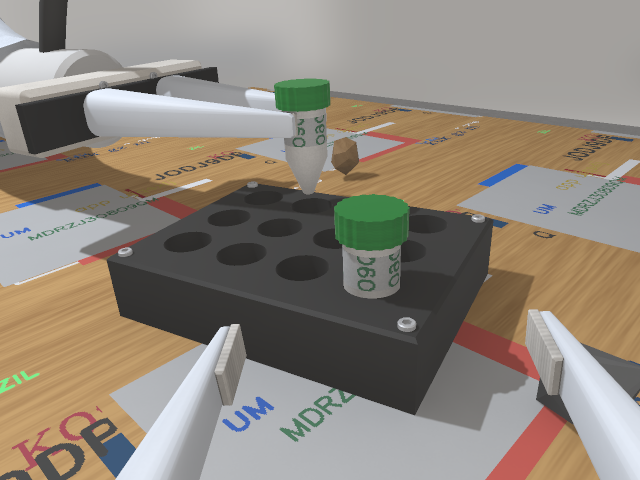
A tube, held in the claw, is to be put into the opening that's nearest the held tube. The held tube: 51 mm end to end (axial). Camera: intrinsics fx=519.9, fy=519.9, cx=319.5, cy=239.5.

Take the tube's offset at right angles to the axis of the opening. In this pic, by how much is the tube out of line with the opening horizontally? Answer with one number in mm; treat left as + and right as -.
+1.0 mm
